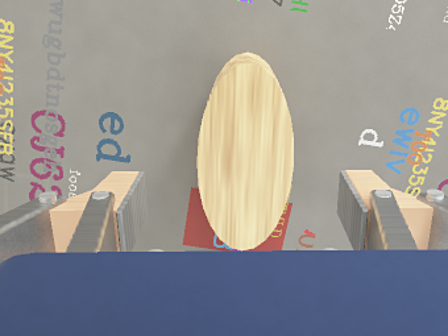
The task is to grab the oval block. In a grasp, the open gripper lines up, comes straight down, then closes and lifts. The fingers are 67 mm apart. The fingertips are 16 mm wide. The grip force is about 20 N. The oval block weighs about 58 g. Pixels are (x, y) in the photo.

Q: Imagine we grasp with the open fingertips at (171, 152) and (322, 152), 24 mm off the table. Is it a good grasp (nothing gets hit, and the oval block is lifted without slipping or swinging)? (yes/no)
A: yes
